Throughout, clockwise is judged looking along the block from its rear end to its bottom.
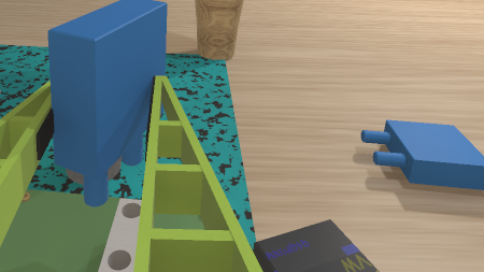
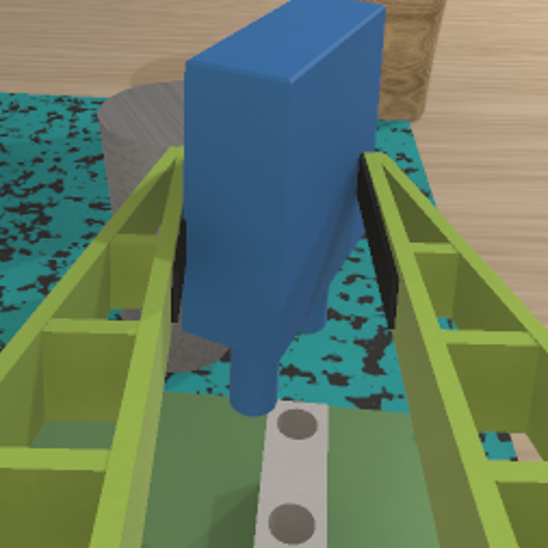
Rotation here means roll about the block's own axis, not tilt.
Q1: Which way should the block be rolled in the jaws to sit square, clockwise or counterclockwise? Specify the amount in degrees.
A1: Counterclockwise, 25°
